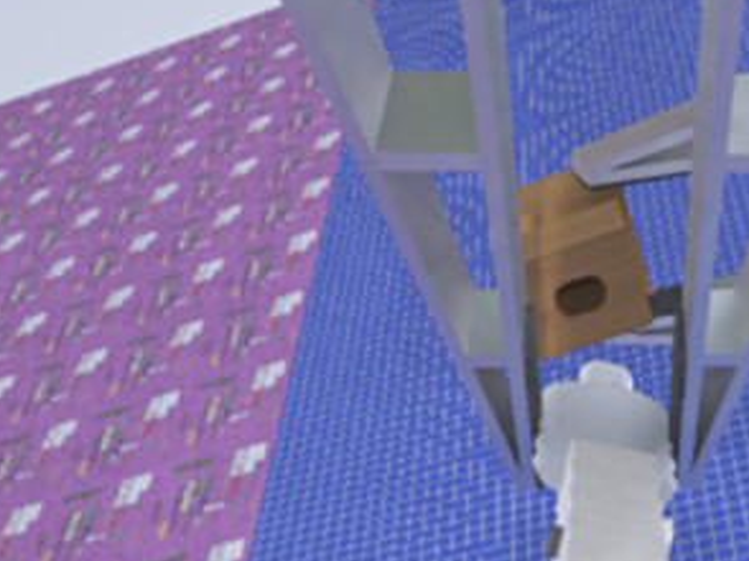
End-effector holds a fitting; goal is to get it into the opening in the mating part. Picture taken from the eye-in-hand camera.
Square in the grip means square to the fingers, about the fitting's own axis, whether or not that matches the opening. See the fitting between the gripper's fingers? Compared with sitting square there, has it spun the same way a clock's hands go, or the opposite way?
It has spun the same way as a clock's hands, by 13°.
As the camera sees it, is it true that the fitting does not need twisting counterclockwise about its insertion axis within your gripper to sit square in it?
No
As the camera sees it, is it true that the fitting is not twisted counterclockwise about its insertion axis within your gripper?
Yes
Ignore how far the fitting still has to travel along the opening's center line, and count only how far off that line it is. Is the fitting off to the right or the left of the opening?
It's off to the right.
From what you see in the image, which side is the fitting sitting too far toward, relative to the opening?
The right
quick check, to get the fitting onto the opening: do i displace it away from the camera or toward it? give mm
toward the camera, 4.9 mm
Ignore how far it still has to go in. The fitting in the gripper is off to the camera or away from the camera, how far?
Away from the camera, 4.9 mm.
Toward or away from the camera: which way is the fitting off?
Away from the camera
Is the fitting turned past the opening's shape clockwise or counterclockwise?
clockwise
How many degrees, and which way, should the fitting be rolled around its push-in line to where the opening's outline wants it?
31° counterclockwise.
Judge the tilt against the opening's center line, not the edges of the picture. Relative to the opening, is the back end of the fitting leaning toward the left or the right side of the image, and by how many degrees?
Toward the left side, 5 degrees
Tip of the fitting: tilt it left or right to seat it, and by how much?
Left by 5°
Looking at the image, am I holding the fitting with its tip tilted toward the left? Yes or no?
No
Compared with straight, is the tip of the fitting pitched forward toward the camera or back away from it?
The tip is pitched back away from the camera.
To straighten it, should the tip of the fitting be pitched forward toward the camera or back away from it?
The tip should be pitched forward toward the camera.
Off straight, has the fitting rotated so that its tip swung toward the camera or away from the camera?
Away from the camera
